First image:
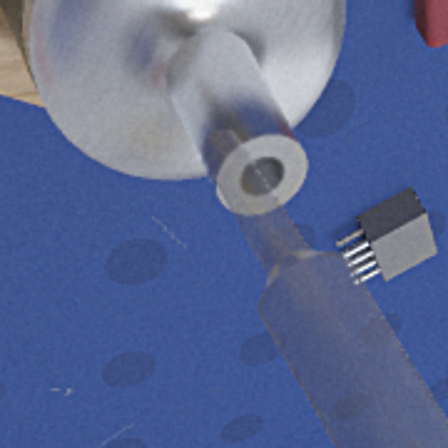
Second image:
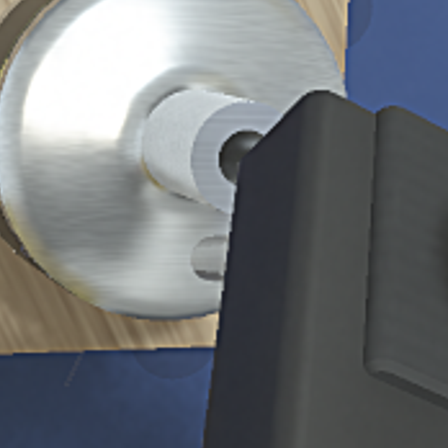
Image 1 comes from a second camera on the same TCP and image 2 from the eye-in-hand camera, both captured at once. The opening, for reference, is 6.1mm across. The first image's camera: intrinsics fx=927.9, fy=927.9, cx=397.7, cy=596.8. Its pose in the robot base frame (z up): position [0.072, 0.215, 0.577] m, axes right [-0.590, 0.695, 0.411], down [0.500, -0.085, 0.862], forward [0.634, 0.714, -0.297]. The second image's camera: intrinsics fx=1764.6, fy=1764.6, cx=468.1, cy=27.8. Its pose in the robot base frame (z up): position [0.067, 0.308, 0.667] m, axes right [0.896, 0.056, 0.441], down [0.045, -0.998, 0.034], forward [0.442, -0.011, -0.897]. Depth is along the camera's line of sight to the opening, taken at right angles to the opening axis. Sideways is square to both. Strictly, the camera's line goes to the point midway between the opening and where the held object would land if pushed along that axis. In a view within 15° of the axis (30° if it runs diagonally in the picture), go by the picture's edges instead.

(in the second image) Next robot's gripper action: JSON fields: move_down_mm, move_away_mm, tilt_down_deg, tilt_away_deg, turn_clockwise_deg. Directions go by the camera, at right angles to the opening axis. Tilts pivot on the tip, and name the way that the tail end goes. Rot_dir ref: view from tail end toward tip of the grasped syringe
{"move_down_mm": -11.0, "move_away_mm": 0.4, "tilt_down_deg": 9, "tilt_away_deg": 1, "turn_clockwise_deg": 0}
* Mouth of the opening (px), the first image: (262, 176)
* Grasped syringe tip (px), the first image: (218, 145)
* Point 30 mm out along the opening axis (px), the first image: (357, 364)
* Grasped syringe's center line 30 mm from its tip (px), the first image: (346, 359)
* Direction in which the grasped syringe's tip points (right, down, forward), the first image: [-0.50, -0.85, 0.16]
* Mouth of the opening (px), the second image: (246, 158)
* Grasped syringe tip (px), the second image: (211, 258)
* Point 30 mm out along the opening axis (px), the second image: (355, 191)
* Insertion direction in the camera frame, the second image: [-0.44, -0.03, 0.90]
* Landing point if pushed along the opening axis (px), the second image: (203, 254)
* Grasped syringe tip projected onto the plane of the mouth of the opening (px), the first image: (209, 127)

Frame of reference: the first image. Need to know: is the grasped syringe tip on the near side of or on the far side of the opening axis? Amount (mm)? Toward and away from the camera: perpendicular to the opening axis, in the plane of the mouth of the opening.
Near side, 10.5 mm

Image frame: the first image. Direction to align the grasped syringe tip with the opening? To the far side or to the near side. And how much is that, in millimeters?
Far side, 10.5 mm
